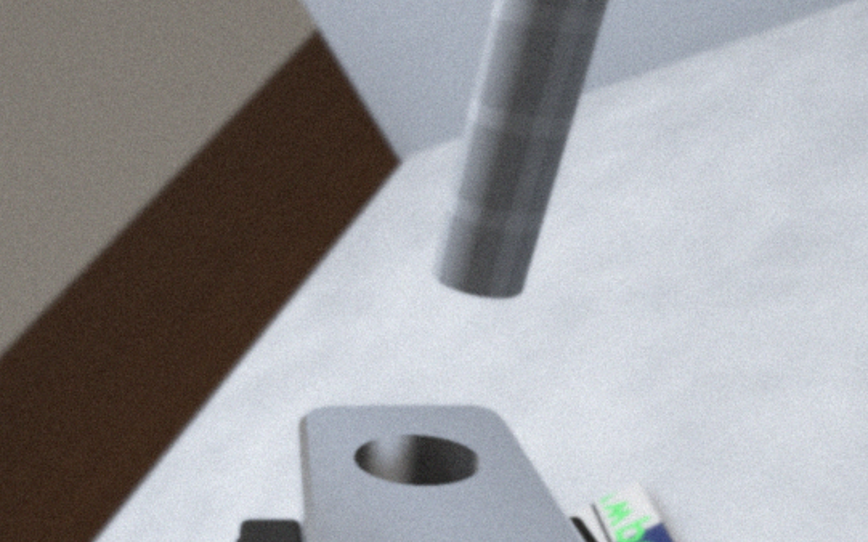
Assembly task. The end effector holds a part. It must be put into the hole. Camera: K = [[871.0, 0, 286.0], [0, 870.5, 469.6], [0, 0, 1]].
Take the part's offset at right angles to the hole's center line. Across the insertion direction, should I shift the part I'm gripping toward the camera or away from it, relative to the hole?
I should shift it away from the camera.
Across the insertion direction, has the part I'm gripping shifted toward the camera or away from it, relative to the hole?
It has shifted toward the camera.
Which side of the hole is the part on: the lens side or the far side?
the lens side
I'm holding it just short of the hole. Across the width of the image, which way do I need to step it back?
To the left.
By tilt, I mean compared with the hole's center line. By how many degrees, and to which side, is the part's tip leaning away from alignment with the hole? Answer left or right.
9 degrees, left
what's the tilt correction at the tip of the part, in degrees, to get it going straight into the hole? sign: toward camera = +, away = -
+7°
